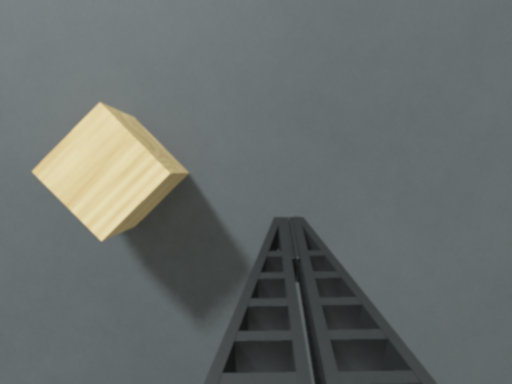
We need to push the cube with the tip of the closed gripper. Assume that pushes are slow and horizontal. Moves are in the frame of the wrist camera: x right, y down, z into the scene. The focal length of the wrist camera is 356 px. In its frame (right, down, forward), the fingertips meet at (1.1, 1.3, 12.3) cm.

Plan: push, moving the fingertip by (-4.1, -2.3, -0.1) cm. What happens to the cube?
It slides, and turns counterclockwise by about 20° (seen from above).

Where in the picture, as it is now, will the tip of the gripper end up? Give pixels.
(170, 160)

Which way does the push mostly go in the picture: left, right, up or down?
left

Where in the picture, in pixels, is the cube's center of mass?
(119, 172)

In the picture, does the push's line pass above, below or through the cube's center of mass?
Above it

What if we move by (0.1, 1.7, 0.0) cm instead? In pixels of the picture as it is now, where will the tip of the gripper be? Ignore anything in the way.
(291, 276)
